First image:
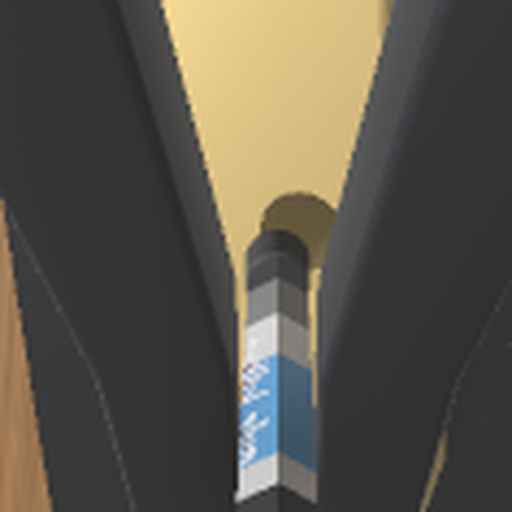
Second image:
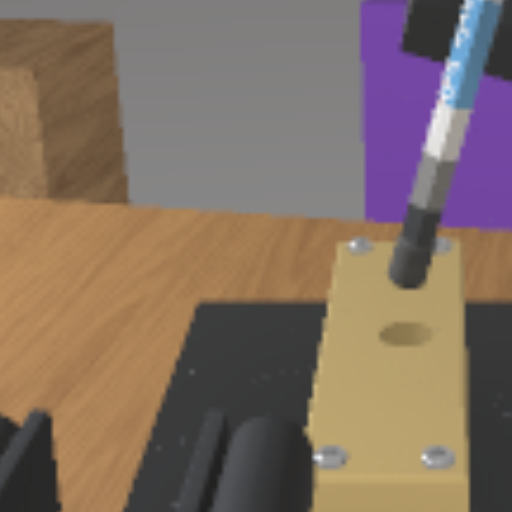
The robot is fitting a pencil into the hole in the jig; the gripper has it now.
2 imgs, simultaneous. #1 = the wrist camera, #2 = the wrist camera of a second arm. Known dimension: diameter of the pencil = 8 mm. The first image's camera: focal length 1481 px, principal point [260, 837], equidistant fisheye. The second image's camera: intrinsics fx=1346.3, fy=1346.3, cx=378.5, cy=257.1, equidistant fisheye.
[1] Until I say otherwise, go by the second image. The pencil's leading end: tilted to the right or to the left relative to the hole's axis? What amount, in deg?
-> left, 15°
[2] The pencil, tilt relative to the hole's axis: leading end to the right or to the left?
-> left
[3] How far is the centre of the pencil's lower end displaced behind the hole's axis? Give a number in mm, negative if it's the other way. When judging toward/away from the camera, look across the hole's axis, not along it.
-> 0.7
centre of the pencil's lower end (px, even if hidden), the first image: [277, 256]
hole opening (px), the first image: [302, 231]
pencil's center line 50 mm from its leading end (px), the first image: [277, 431]
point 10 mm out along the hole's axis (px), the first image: [282, 257]
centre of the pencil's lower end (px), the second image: [404, 282]
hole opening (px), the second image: [406, 334]
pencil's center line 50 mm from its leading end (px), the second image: [468, 54]
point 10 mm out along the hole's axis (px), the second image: [405, 291]
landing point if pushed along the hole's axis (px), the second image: [405, 332]
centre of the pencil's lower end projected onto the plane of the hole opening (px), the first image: [300, 226]
